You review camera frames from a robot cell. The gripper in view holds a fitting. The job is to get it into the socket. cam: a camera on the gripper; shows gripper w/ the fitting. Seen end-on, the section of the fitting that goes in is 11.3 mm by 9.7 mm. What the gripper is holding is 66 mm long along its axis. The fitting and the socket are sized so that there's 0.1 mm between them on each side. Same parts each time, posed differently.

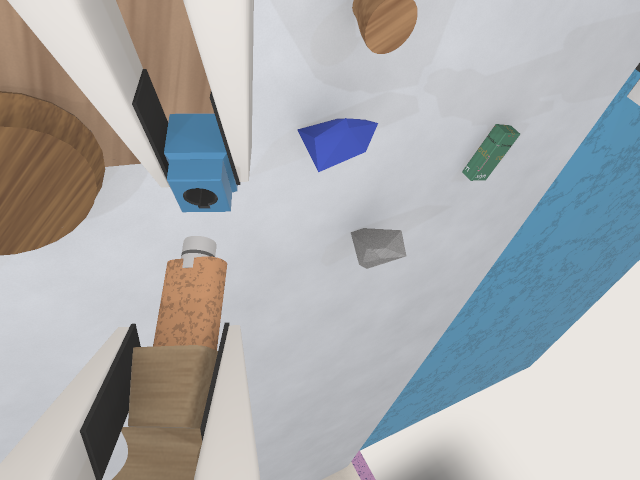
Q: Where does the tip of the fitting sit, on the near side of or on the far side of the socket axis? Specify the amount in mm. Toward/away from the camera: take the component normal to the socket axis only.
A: near side, 5.0 mm
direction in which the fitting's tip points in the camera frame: [0.04, -0.91, 0.40]

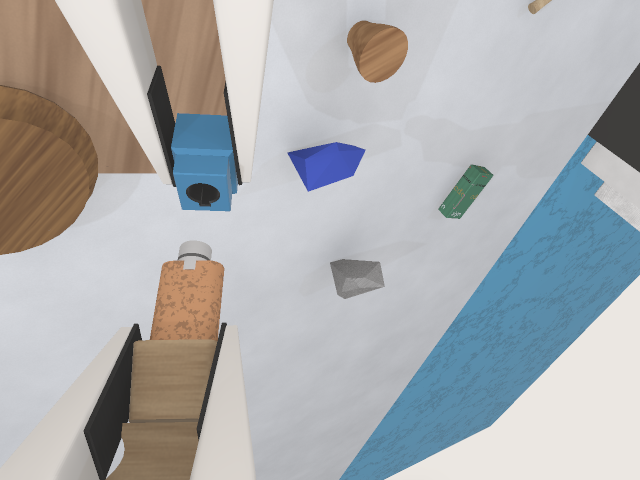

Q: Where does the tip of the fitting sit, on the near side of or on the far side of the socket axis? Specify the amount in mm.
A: far side, 0.1 mm
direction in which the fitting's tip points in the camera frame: [-0.02, -0.84, 0.54]
